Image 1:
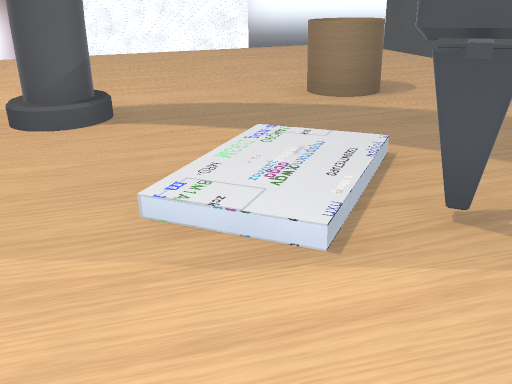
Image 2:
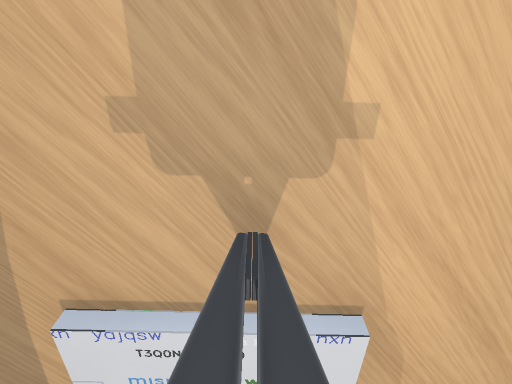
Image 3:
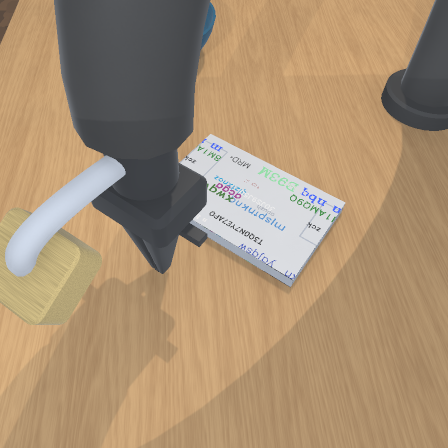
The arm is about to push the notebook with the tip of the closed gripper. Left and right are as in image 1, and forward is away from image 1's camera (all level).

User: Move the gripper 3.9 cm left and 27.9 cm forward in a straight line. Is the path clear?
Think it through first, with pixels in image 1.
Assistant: Path of the gripper's tip: (457, 205) to (313, 96)
Height above the table: 0.6 cm to 0.6 cm
After 8.1 cm, a finger hits the notebook at (383, 143).
Answer: No.
